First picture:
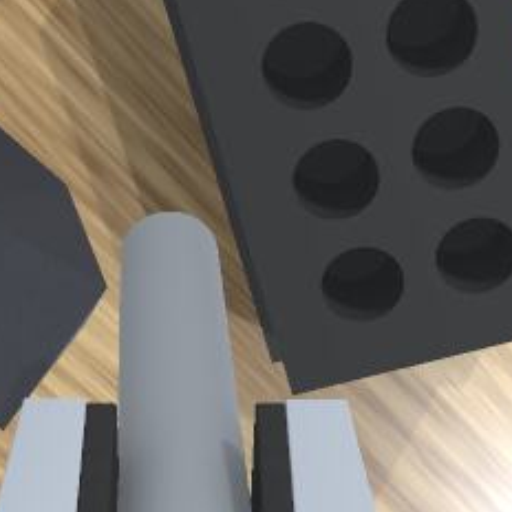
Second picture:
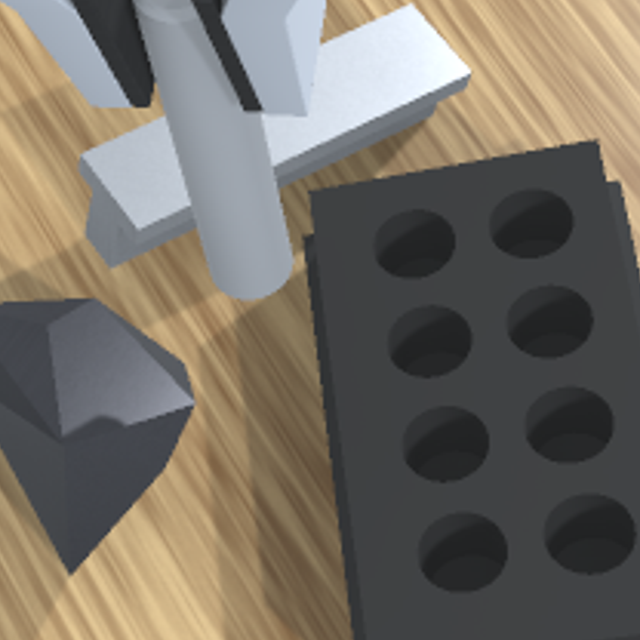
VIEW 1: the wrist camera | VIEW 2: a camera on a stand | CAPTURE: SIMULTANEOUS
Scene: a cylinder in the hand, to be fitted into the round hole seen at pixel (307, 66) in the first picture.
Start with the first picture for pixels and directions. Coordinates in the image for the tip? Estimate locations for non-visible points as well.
(169, 251)

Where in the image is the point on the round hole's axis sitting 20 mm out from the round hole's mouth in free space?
(320, 119)

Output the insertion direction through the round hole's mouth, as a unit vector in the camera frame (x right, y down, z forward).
[-0.03, -0.47, 0.88]

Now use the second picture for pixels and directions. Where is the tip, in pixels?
(252, 268)

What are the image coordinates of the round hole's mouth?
(429, 341)

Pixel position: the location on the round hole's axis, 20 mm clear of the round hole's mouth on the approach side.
(413, 265)

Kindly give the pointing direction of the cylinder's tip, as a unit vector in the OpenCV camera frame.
[0.23, 0.50, 0.84]

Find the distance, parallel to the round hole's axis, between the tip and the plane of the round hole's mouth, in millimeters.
33.9 mm

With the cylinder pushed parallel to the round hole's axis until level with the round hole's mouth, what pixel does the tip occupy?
(292, 396)

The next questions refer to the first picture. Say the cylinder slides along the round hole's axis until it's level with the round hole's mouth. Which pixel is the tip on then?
(172, 142)

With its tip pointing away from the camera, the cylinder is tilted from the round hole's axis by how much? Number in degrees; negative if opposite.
-1

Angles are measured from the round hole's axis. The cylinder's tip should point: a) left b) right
b

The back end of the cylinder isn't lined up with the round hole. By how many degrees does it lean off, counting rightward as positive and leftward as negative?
+2°

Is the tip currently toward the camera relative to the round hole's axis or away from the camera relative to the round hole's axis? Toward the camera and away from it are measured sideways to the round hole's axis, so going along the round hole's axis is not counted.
away

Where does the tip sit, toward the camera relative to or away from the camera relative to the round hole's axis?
away

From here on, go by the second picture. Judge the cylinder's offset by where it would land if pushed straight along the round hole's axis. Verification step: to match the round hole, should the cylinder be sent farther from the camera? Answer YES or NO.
YES

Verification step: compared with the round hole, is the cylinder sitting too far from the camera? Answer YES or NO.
NO
